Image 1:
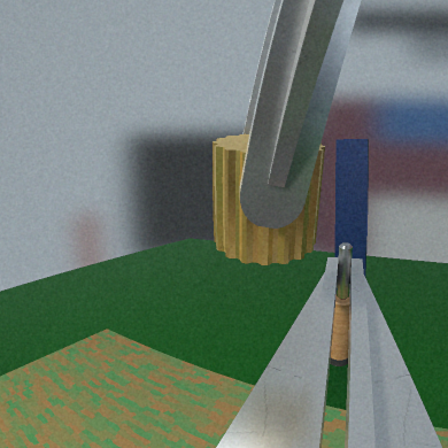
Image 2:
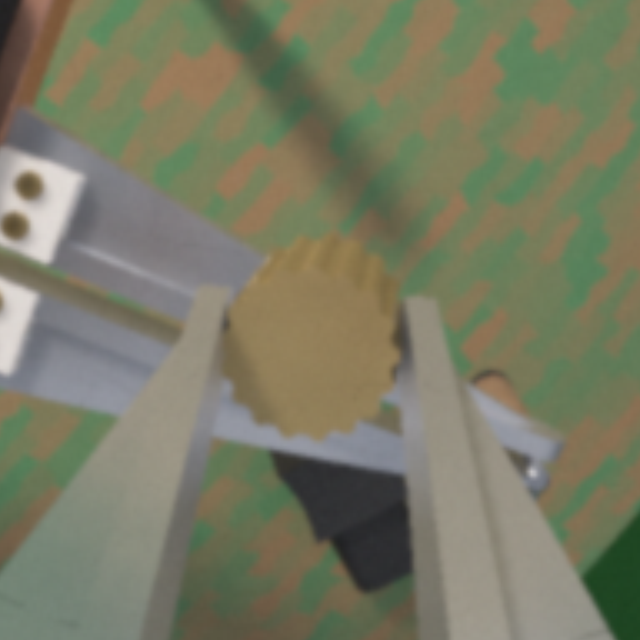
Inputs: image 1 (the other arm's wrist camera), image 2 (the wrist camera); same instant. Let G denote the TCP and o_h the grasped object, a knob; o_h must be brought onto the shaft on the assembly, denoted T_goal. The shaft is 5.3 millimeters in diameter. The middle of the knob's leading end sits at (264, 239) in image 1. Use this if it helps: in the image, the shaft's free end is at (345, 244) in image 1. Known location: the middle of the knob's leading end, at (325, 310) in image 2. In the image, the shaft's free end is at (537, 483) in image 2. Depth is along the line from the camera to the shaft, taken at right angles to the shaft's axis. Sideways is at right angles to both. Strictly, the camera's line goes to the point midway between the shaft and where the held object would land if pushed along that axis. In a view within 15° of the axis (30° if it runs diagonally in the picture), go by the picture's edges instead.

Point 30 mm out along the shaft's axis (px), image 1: (349, 168)
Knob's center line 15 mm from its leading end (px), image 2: (314, 337)
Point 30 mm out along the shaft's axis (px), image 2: (573, 552)
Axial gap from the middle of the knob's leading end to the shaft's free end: 20.6 mm
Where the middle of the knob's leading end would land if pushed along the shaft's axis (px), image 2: (325, 285)
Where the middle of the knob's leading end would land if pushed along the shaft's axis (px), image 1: (268, 311)
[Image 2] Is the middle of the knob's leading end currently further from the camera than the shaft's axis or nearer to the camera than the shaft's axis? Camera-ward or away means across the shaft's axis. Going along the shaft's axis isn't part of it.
Nearer
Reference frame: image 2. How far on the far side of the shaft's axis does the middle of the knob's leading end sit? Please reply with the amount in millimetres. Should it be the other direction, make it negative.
-49.3
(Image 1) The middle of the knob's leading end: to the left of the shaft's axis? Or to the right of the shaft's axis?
Left
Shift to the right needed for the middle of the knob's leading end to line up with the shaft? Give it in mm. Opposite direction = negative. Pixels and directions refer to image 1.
24.3
